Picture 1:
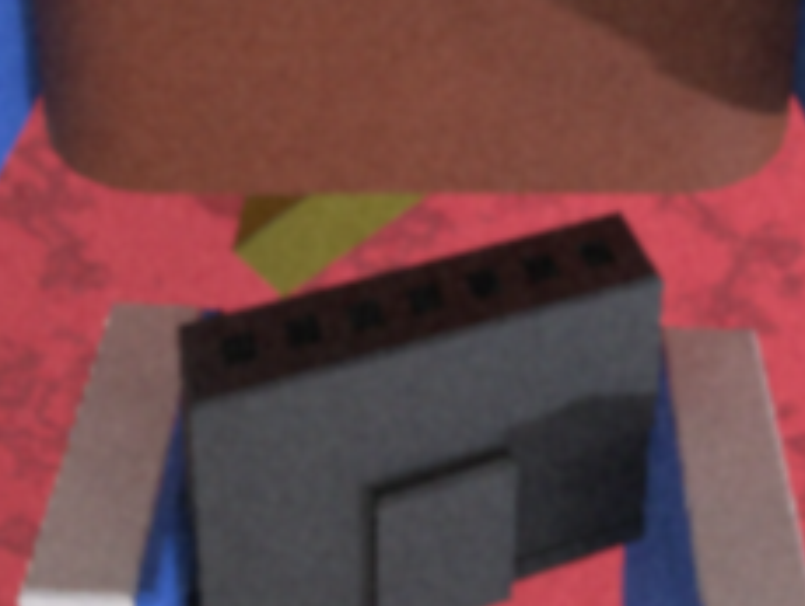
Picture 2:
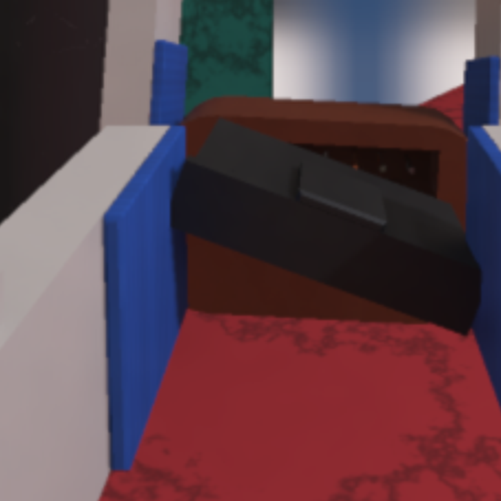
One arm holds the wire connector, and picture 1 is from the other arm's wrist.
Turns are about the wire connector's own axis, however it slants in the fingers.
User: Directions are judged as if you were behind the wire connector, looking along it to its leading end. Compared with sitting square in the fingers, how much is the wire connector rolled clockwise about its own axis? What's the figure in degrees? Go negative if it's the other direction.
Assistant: 21
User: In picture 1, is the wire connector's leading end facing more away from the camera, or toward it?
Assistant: toward
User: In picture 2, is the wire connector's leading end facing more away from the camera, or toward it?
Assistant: away
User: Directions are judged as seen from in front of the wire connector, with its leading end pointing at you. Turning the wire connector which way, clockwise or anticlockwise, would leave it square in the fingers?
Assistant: clockwise
